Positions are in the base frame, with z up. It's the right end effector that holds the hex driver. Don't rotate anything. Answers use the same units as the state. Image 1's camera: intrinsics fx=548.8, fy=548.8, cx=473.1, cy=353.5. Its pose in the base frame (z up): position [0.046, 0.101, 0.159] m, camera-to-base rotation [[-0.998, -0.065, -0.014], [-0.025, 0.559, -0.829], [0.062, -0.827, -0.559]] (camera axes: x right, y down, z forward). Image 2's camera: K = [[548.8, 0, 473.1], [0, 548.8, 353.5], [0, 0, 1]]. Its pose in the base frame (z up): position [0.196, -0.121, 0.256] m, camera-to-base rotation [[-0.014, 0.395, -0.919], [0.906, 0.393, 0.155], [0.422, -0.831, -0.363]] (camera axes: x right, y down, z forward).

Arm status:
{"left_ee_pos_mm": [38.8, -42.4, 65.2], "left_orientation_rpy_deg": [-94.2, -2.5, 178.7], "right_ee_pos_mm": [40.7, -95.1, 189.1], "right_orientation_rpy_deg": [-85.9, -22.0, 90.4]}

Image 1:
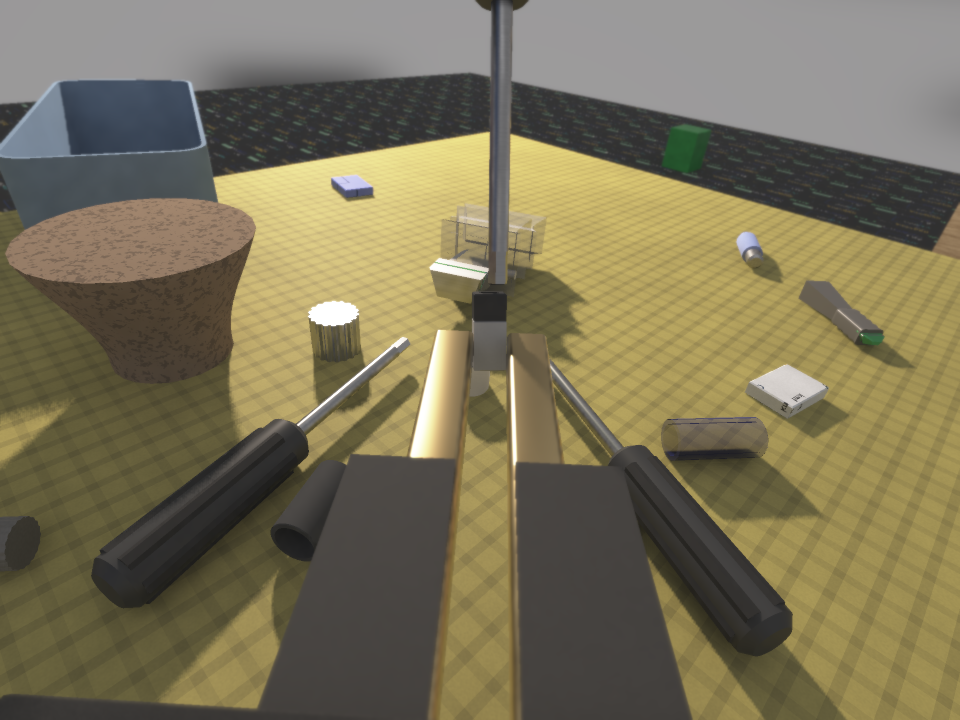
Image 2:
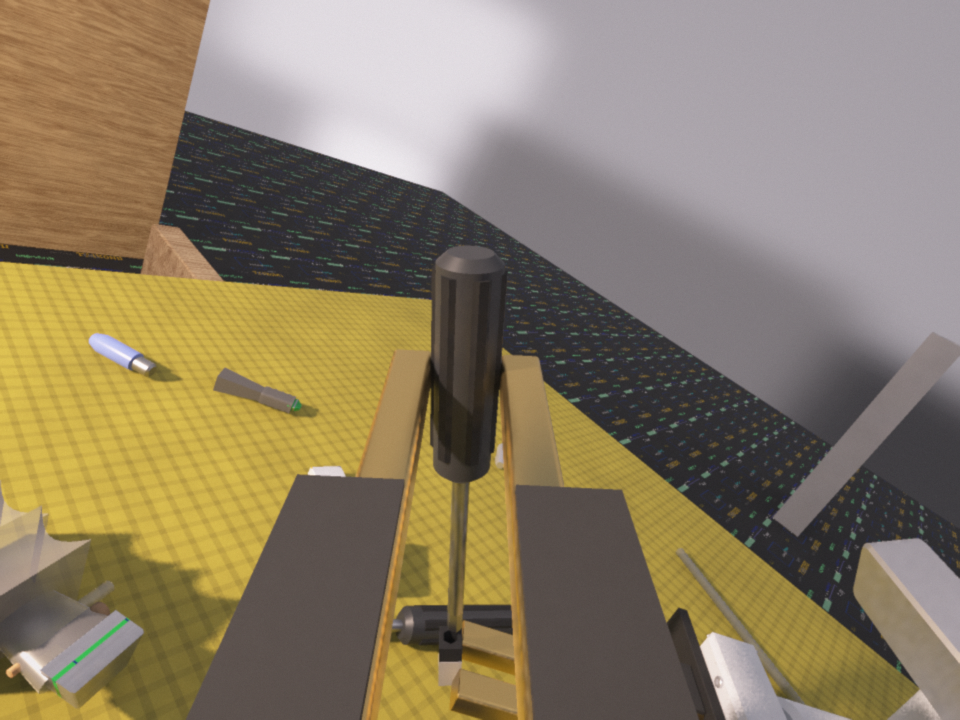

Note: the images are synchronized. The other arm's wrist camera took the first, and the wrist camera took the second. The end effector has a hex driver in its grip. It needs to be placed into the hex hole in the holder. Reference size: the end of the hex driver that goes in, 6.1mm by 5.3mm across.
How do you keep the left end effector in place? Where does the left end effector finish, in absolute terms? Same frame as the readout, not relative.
[38.8, -42.4, 65.2]

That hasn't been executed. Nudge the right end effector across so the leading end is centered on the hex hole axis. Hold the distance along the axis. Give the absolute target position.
[43.3, -96.3, 188.4]
